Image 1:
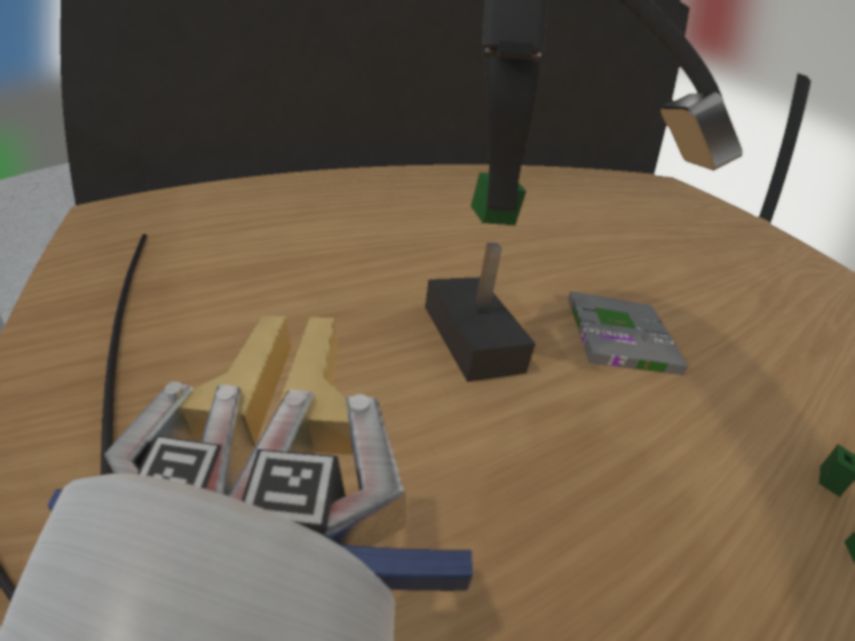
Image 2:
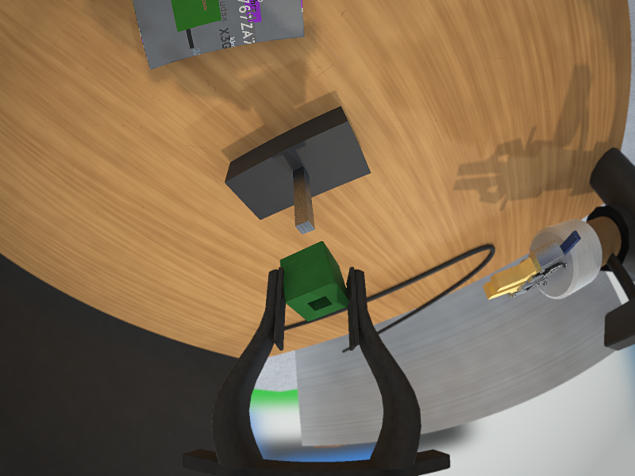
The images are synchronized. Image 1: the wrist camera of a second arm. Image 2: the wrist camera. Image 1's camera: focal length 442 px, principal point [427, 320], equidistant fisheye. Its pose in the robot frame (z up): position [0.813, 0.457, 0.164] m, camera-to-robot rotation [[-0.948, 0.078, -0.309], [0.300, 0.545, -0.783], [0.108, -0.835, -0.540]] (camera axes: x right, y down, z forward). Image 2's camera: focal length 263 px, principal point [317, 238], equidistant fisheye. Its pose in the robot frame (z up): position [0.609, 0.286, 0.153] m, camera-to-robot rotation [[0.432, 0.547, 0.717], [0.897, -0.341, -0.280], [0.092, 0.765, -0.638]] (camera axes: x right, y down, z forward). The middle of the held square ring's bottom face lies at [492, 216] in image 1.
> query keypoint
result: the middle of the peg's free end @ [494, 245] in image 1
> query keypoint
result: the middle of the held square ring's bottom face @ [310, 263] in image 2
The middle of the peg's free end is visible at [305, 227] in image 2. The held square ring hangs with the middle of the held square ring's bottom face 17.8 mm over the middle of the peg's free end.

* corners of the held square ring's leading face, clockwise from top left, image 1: [469, 206], [502, 209], [516, 226], [481, 223]
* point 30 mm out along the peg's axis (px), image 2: [309, 281]
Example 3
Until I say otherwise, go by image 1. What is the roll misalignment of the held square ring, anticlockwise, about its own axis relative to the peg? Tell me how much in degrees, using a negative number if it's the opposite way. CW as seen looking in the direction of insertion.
-3
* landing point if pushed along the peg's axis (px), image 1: [487, 244]
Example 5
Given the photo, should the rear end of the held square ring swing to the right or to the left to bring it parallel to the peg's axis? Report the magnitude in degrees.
6 deg left
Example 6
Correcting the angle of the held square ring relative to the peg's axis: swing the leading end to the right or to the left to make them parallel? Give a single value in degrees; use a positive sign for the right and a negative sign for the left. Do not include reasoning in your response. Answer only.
6
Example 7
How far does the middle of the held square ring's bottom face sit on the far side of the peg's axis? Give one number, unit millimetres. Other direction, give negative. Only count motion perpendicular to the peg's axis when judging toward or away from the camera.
-1.4
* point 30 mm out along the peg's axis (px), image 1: [503, 196]
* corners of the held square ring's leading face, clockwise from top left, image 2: [278, 259], [322, 239], [339, 265], [300, 282]
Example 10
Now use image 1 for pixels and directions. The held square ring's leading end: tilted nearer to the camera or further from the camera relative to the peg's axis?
further
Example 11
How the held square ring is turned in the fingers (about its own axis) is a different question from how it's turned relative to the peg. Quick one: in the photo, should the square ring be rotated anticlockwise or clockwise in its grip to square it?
It should be rotated clockwise in its grip.
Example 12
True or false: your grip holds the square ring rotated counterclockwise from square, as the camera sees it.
True
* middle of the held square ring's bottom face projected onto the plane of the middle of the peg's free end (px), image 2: [307, 233]
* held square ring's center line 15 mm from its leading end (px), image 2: [316, 290]
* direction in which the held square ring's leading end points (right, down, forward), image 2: [-0.19, -0.69, 0.70]
